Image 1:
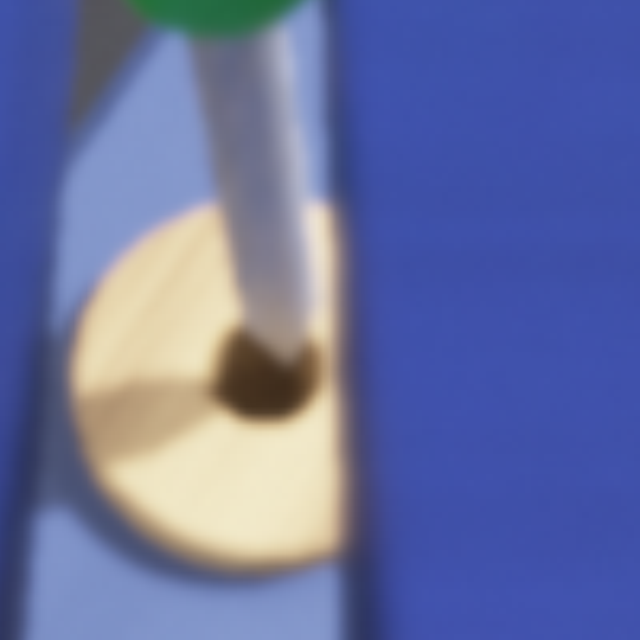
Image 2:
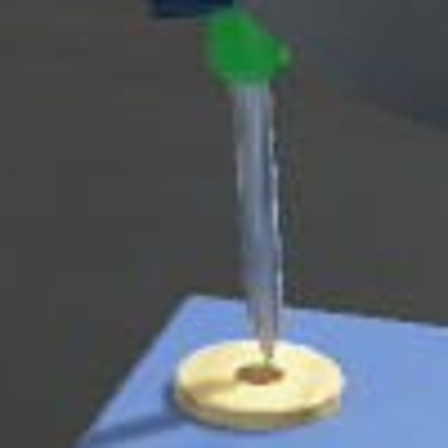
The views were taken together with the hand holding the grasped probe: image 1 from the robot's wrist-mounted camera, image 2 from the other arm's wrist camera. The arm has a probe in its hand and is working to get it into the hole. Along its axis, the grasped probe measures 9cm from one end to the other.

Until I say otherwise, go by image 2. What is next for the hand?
Tilt the probe's upper end 5 degrees to the right, pivoting on its tip. Shift the probe 1.1 mm to the left. Then guide it straight in.

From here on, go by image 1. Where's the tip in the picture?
(288, 358)

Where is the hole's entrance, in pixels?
(264, 368)

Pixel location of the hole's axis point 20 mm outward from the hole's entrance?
(266, 170)

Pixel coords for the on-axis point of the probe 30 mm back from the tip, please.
(232, 14)

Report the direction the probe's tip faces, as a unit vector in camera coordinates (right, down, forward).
[0.08, 0.59, 0.81]

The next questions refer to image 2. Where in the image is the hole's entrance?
(258, 373)

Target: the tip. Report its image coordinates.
(268, 363)

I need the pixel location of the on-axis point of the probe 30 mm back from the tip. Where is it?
(251, 103)

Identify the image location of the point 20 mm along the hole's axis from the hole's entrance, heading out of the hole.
(263, 203)

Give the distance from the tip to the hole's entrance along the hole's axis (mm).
1.1 mm

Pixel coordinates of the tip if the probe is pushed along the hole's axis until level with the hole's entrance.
(268, 372)

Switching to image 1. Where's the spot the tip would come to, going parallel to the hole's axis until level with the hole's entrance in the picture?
(288, 368)

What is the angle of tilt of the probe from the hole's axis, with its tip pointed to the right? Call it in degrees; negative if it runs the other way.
5

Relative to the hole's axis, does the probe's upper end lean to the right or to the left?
left
